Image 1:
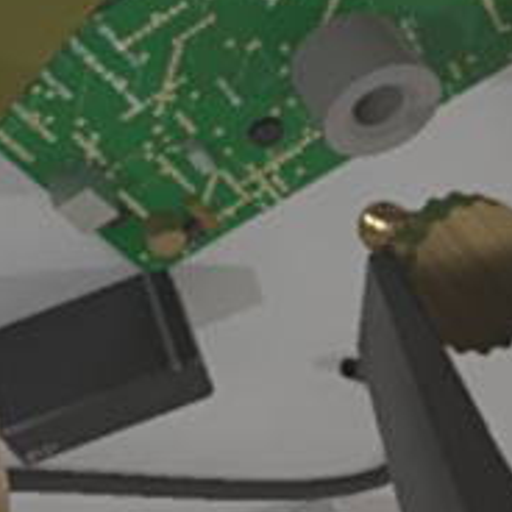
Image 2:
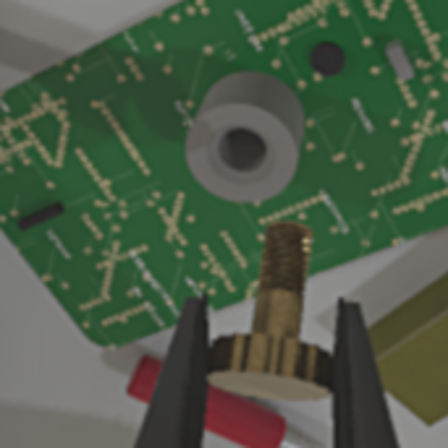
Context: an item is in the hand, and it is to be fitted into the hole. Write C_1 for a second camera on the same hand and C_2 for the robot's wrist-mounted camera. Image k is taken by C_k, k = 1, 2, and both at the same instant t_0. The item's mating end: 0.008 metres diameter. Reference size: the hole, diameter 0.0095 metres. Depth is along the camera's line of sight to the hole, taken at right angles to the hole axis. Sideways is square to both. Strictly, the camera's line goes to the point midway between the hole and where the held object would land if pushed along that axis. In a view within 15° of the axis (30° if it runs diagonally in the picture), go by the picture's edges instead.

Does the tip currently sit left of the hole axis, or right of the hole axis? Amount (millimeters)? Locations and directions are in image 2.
11.5 mm right
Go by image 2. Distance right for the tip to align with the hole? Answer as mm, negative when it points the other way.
-11.5
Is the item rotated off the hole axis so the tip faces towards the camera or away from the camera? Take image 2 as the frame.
Towards
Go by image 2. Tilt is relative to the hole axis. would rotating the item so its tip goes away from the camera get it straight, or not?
yes
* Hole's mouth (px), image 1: (382, 112)
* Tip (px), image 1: (380, 226)
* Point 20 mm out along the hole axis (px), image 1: (442, 199)
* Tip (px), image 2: (289, 229)
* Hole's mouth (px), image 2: (241, 154)
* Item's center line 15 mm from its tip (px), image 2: (277, 317)
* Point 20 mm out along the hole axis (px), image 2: (222, 210)
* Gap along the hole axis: 22.8 mm
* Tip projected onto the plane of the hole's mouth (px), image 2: (302, 162)
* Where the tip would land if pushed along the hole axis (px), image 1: (318, 123)
